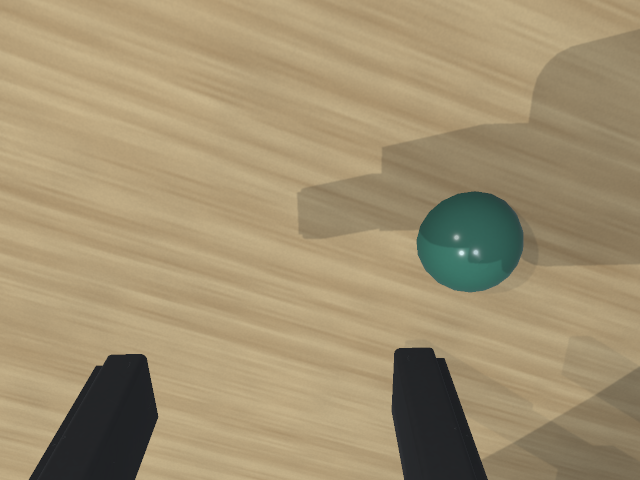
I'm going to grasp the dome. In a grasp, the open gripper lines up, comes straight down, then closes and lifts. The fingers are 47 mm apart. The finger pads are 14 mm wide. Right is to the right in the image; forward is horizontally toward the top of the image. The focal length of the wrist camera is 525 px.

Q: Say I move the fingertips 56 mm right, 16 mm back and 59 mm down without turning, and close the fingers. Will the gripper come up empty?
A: Yes

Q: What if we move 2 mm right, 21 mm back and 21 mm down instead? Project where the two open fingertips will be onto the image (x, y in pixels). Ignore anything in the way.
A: (195, 398) and (383, 393)

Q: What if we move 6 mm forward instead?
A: (149, 360) and (395, 354)
